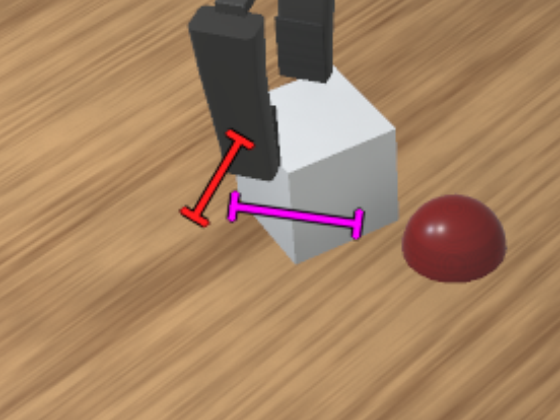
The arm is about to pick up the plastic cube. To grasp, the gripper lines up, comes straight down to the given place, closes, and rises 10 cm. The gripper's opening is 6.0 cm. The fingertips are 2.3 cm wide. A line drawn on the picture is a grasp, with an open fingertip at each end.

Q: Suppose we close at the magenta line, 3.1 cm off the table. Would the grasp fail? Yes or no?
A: Yes
